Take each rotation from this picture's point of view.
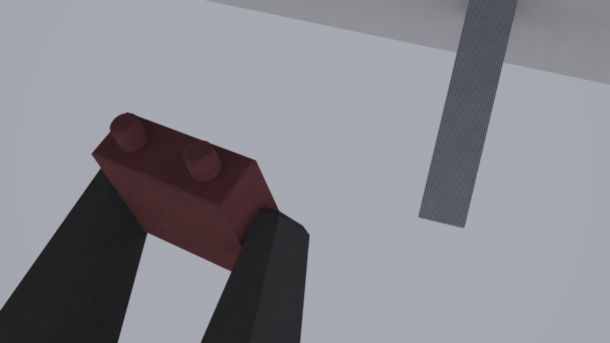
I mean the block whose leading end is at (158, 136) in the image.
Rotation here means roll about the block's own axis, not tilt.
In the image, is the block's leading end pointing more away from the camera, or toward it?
toward

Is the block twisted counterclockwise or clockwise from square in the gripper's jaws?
clockwise
